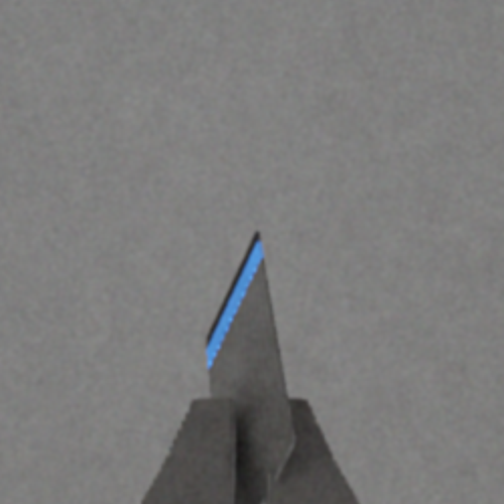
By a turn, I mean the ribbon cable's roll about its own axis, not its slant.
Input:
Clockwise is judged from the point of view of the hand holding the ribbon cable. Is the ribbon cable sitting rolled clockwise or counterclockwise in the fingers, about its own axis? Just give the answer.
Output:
clockwise
